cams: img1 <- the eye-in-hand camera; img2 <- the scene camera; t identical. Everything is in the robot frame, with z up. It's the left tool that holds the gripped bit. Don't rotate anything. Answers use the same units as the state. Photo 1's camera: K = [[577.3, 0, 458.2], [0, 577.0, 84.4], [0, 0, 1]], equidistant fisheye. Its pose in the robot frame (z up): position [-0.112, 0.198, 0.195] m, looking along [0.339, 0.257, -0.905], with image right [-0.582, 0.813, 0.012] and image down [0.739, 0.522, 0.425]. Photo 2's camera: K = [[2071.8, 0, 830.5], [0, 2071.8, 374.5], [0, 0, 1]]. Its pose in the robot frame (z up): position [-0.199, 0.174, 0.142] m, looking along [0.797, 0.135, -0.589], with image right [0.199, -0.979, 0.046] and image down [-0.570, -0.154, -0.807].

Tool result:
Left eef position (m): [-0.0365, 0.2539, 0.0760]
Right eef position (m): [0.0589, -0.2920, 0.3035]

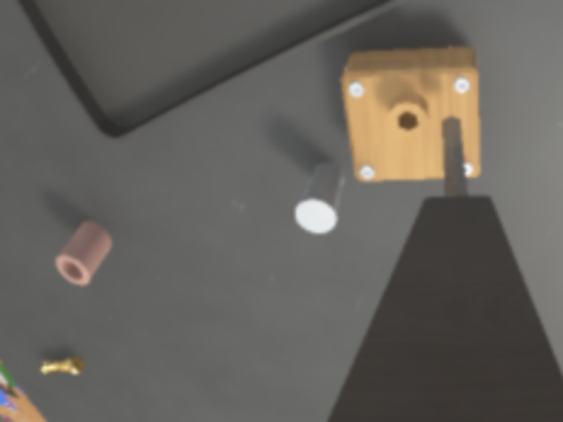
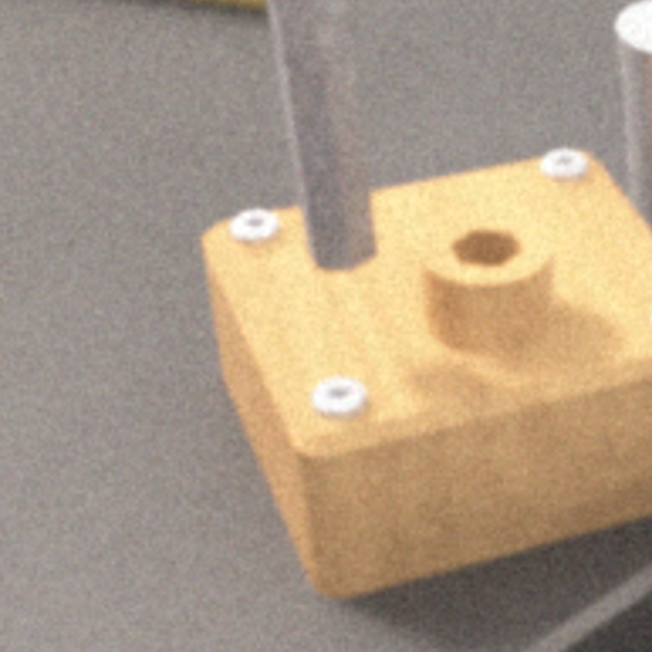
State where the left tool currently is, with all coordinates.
[-0.0365, 0.2539, 0.0760]
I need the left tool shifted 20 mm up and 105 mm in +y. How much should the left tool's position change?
[0.0000, 0.1050, 0.0200]
